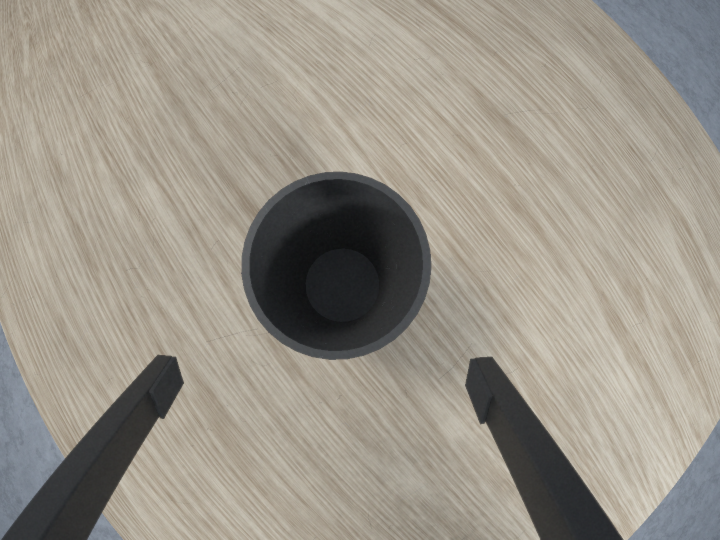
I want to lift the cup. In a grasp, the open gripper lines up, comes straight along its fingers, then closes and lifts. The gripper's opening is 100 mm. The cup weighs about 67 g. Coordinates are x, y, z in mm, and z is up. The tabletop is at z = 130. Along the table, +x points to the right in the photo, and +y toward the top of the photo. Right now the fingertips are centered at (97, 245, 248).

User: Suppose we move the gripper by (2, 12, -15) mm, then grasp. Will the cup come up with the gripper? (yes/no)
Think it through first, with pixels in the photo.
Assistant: Open fingertips: (200, 336) and (459, 336)
Their height above the table: 103 mm
Way in: clear.
Between the pads: nothing. They close 6 mm short of it.
Answer: no
